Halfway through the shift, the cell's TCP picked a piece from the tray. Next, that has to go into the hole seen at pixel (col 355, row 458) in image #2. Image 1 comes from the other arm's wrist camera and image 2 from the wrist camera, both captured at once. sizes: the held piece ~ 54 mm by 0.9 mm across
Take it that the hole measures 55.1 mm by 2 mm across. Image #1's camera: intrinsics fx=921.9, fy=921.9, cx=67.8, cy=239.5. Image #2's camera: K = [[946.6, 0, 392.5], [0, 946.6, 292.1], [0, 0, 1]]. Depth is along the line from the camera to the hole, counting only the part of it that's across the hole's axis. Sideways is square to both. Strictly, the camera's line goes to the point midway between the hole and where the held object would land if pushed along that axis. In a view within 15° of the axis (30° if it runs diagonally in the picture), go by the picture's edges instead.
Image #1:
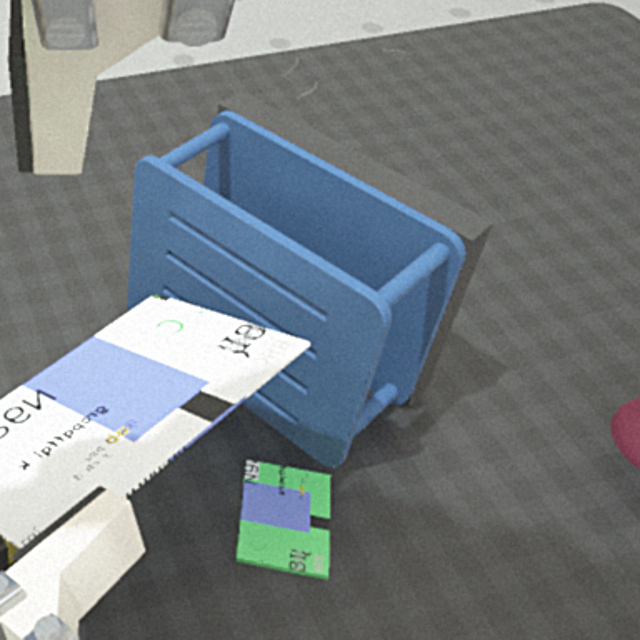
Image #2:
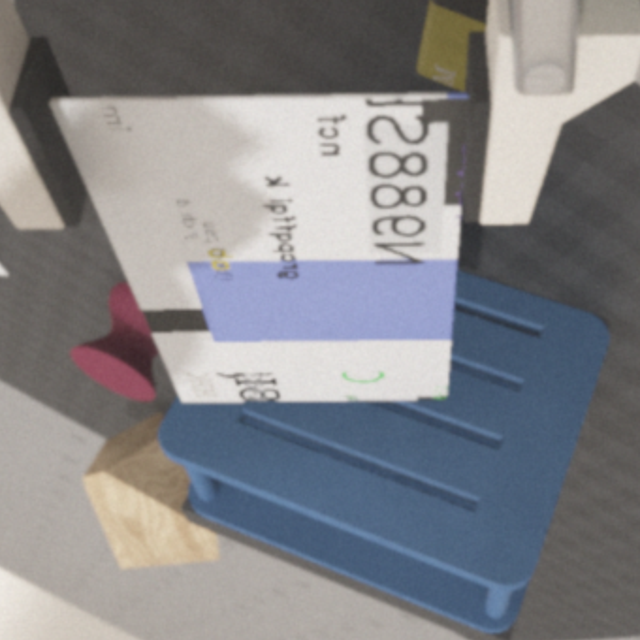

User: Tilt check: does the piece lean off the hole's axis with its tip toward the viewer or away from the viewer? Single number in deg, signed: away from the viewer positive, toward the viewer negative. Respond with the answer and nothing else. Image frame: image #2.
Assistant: 0

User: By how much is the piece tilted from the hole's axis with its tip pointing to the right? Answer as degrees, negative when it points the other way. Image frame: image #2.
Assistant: 0

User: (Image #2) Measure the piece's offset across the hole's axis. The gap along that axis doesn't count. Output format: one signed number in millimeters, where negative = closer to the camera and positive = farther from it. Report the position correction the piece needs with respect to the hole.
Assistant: -6.9

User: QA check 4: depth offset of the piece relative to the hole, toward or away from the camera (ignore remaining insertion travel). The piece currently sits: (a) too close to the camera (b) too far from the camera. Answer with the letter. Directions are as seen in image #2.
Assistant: b

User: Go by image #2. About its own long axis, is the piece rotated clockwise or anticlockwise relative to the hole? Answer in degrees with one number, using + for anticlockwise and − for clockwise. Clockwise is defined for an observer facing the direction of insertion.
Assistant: 22

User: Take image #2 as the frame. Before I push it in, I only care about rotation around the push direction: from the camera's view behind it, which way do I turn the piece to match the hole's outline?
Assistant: Clockwise

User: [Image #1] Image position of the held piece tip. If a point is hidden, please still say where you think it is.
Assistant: [226, 317]

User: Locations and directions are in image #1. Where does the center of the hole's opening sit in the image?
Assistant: [243, 262]

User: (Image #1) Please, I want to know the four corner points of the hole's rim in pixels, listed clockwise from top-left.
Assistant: [171, 213], [324, 312], [323, 318], [171, 218]

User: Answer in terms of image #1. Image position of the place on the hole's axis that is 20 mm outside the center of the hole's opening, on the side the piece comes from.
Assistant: [194, 297]

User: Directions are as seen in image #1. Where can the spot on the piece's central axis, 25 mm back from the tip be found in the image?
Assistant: [161, 366]

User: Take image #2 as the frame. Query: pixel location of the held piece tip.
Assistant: [314, 399]

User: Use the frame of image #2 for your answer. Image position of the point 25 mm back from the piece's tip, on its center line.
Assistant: [302, 337]

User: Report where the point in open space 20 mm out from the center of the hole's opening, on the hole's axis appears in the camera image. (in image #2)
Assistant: [350, 418]

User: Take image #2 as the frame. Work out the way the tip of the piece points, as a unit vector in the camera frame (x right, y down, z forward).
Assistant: [0.01, 0.55, 0.84]

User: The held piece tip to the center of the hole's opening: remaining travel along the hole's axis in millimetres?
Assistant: 17.3 mm

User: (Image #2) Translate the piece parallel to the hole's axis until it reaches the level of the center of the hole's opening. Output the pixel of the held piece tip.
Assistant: [320, 434]

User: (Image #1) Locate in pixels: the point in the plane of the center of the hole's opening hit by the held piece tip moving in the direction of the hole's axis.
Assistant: [268, 286]

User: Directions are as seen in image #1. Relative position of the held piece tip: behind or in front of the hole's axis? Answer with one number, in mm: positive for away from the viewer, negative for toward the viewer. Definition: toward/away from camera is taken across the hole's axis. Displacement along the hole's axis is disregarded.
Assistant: -2.6
